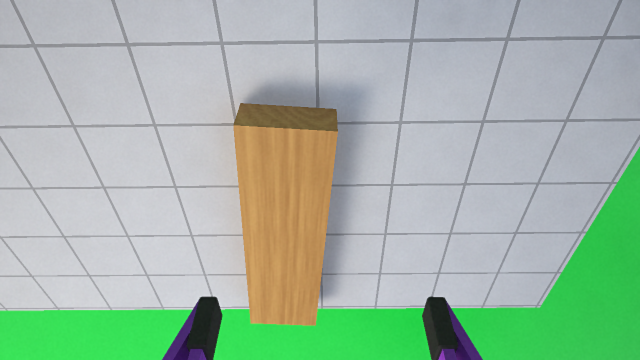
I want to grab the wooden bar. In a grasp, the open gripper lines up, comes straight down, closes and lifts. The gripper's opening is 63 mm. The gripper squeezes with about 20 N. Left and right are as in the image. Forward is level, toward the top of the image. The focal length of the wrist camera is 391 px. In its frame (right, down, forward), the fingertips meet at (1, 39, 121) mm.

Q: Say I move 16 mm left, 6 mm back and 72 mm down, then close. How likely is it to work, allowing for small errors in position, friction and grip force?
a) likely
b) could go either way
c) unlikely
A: a

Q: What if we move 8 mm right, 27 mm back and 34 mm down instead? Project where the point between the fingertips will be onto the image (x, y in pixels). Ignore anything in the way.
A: (341, 269)

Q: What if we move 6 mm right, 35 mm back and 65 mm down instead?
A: (333, 228)

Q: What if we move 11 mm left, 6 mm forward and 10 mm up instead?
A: (283, 324)

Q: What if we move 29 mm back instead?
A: (321, 351)

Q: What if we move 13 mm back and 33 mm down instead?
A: (321, 250)

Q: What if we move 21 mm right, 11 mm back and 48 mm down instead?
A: (370, 220)
